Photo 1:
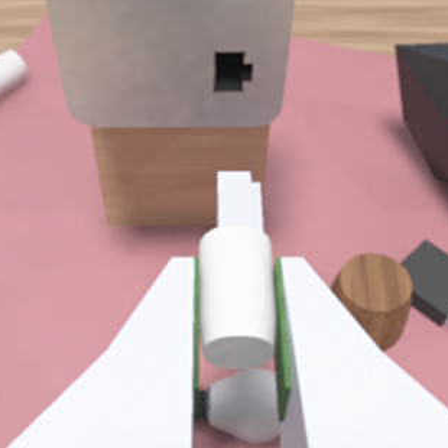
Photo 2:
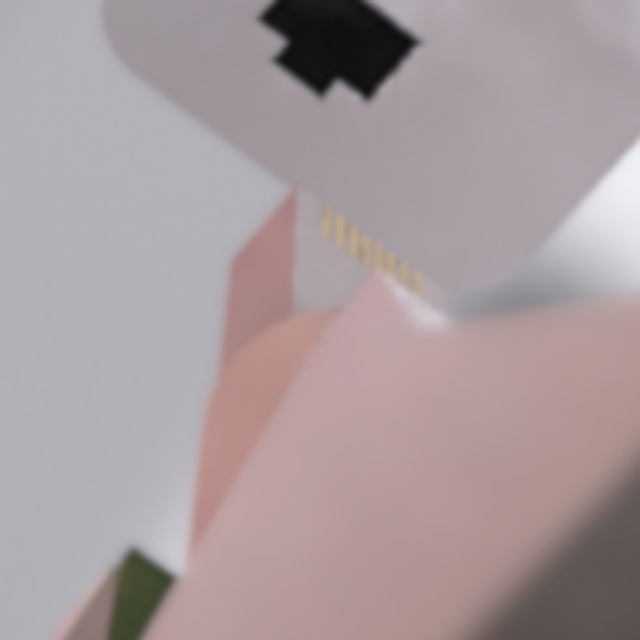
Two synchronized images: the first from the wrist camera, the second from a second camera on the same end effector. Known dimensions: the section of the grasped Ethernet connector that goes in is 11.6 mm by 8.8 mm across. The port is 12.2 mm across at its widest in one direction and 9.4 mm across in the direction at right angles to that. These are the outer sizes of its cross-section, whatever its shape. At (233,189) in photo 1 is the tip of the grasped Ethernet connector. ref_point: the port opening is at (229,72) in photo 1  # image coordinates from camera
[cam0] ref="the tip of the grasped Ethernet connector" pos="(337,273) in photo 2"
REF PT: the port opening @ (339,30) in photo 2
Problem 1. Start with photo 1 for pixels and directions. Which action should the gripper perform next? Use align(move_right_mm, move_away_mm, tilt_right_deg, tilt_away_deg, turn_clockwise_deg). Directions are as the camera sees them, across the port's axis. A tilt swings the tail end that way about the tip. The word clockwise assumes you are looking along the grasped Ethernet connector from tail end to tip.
align(0.0, -0.2, 0, 0, 0)
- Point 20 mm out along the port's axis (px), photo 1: (231,128)
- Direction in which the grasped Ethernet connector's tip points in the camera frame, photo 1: [0.00, -0.79, 0.61]
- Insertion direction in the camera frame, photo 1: [0.00, -0.79, 0.61]
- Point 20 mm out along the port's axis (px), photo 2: (339,137)
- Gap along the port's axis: 39 mm
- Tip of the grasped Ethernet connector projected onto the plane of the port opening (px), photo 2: (337,29)
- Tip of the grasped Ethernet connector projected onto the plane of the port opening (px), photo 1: (229,72)
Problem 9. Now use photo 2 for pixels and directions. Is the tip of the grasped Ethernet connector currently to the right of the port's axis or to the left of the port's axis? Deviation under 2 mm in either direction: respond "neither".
neither
